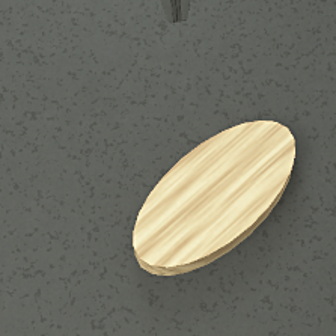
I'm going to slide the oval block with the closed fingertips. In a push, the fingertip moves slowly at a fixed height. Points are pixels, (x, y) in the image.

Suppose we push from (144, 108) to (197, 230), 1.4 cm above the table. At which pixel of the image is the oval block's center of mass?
(215, 196)

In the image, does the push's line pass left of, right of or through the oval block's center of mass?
Left of it

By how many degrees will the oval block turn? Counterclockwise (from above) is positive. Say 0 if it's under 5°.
37
